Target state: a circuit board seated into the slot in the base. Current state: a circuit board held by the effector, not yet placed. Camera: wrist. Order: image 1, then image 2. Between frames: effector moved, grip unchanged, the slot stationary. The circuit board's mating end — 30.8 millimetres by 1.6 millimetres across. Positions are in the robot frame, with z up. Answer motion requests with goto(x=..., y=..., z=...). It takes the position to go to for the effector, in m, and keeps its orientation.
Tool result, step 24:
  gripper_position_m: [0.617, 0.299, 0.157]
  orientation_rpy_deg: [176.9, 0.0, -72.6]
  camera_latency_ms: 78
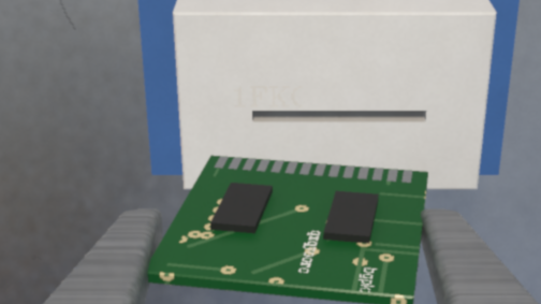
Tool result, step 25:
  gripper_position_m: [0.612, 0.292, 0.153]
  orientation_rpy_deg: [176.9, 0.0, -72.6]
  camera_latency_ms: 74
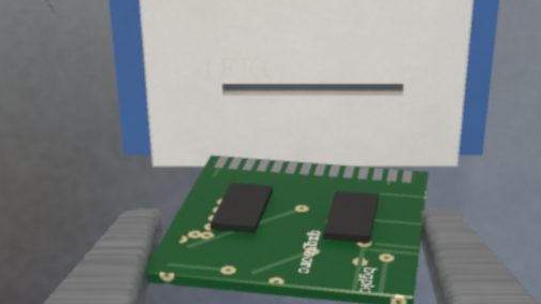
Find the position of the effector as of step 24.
[0.617, 0.299, 0.157]
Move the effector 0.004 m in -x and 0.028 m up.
goto(x=0.608, y=0.292, z=0.181)
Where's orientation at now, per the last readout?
[176.9, 0.0, -72.6]
